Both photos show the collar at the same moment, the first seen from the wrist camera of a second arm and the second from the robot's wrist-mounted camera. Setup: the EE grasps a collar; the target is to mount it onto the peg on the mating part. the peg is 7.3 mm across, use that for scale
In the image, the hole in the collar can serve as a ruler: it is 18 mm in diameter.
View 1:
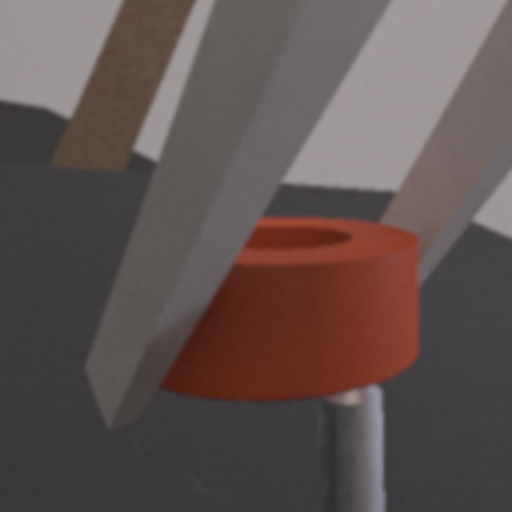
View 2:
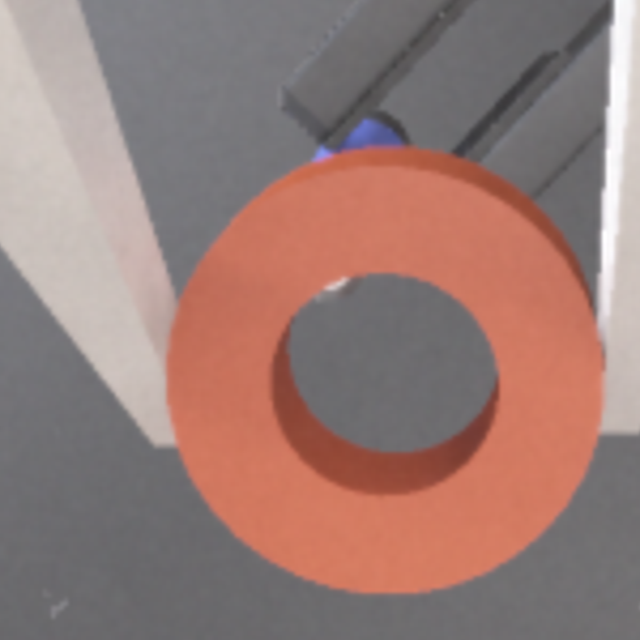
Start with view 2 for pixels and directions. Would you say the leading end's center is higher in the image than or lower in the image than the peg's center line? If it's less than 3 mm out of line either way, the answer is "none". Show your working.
Leading end at (394, 350), peg at (324, 262)
Gap along the axis ≈ 3.9 mm
Pushed straight on, it lands at (396, 338)
Its miss has a component of 76.1 px down in the image
Scale that way ≈ 11.37 px/mm
Offset = 76.1 / 11.37 = 6.7 mm
=> Lower
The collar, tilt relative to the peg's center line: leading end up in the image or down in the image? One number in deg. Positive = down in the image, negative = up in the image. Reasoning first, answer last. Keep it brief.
Leading end at (394, 350)
10 mm back along its center line: (387, 377)
If it were straight, that would be at (388, 380)
The difference has a component of 3.6 px up in the image
At about 12.11 px/mm, that's 3.6 / 12.11 = 0.3 mm
Its rear end leans asin(0.3 / 10) = 2° that way, so its leading end points down in the image
=> 2
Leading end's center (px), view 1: (276, 348)
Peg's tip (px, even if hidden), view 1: (351, 382)
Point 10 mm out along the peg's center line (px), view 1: (350, 293)
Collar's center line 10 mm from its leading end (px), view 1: (279, 262)
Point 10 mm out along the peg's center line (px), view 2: (314, 288)
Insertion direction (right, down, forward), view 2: [0.01, -0.28, 0.96]
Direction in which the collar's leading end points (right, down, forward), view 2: [0.03, -0.25, 0.97]
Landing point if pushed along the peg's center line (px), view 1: (276, 383)
